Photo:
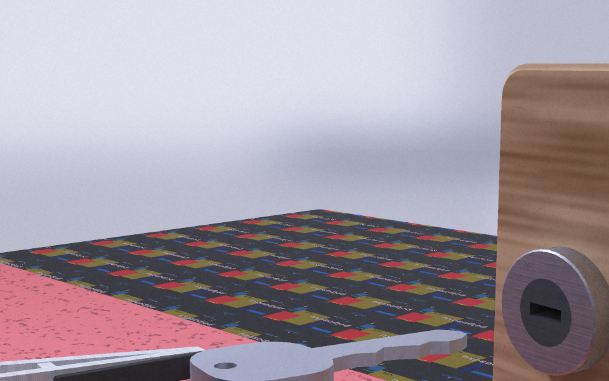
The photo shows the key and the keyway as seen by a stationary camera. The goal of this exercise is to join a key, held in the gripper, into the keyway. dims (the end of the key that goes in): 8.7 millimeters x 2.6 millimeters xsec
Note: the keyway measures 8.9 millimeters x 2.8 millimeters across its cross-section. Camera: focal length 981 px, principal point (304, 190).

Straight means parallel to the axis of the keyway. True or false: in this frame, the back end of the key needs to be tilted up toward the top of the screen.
False
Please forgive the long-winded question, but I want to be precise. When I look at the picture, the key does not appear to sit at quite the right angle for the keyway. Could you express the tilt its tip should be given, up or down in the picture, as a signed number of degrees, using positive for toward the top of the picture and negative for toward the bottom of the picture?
+1.5°
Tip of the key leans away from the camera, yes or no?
No
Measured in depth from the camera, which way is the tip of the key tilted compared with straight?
Toward the camera
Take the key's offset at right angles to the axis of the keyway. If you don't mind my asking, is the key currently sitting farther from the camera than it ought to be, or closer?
closer
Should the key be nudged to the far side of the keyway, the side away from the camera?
Yes
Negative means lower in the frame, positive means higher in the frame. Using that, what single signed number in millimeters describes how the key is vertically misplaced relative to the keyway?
-2.2 mm
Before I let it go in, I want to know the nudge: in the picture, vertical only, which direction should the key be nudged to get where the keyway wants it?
Up
